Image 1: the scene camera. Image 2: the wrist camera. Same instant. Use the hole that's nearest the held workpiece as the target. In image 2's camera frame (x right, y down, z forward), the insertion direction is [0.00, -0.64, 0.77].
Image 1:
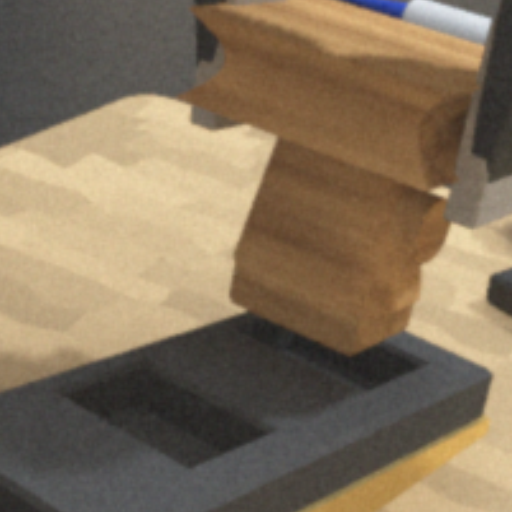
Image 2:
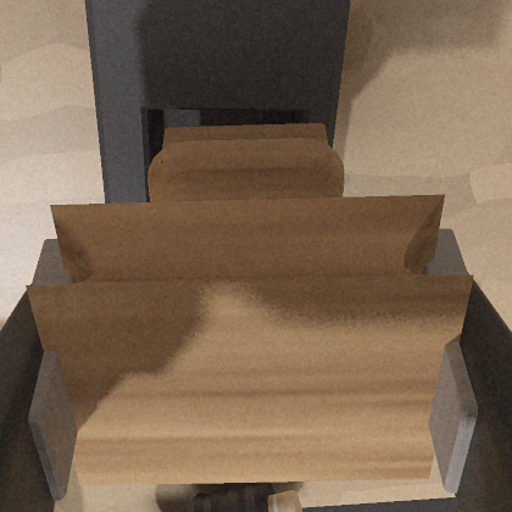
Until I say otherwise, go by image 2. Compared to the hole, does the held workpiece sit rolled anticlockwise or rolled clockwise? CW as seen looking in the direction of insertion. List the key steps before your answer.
Across its tip, its midline runs from (173, 172) to (317, 168)
Matched to the hole, that would run from (173, 168) to (317, 171)
So it's rolled about 3° anticlockwise
Answer: anticlockwise
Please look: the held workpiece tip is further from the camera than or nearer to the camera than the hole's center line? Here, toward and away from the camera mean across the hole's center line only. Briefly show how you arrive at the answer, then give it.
Image 2: tip at (245, 170), hole at (224, 160)
Image 1: tip at (317, 317), hole at (332, 345)
Let g be the gap along the axis, d the offset away from image 2's camera, and s the offset to the right in image 2
s ≈ 3.9 mm
In image 2 it looks 1.6 mm out along the axis: 0.54 g + 0.84 d - 0.02 s = 1.6
In image 1 it looks 4.5 mm out along the axis: 0.92 g + 0.35 d + 0.2 s = 4.5
Solving: g = 4.3 mm, d = -0.8 mm
Answer: nearer
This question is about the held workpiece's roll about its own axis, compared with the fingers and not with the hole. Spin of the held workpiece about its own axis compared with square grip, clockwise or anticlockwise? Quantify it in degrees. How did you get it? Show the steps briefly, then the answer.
Across its tip, its midline runs from (173, 172) to (317, 168)
Square in the fingers, that would run from (173, 172) to (317, 168)
So it's rolled about 0°
Answer: 0°
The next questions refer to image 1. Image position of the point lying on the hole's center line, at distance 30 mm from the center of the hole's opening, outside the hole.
(365, 191)
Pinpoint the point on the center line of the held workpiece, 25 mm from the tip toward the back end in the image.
(344, 188)
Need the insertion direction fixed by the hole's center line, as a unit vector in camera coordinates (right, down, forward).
[-0.17, 0.89, 0.41]
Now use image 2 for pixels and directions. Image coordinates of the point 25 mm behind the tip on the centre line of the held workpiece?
(248, 260)
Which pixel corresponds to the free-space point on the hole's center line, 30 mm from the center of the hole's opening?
(223, 267)
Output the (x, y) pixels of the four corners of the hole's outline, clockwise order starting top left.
(146, 111), (303, 114), (295, 205), (151, 203)
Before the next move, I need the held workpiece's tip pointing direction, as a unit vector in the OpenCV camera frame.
[0.00, -0.64, 0.77]
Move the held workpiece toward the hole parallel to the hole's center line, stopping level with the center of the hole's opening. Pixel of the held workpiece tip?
(245, 156)
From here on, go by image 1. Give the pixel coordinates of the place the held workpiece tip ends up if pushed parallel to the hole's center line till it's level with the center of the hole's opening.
(313, 339)
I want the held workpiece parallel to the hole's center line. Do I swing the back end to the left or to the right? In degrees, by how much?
0°
